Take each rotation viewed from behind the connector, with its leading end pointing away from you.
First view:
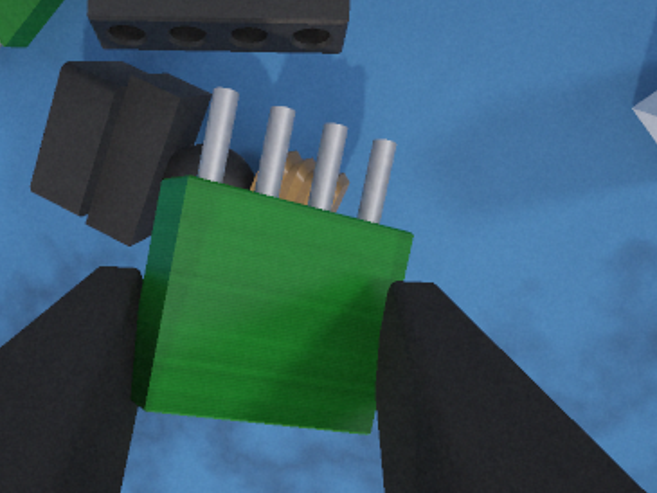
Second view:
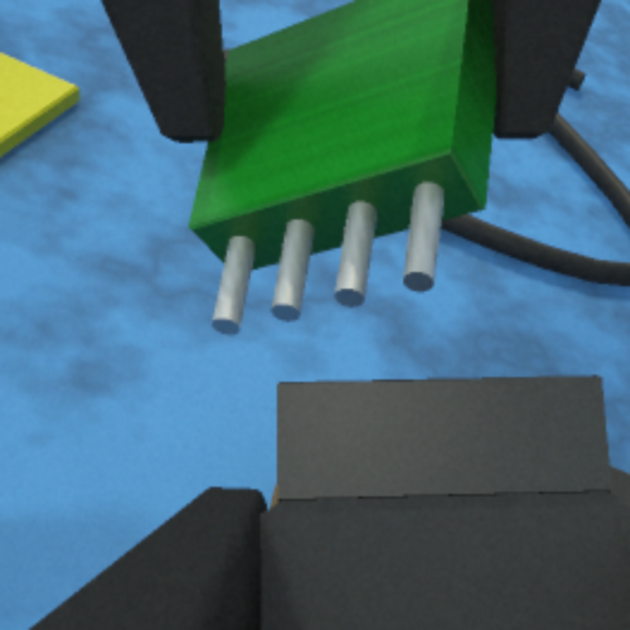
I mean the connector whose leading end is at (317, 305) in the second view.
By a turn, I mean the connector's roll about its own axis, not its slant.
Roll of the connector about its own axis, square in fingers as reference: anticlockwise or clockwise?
Clockwise
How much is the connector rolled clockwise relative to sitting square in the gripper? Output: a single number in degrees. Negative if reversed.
28
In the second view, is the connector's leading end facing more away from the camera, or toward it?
Toward
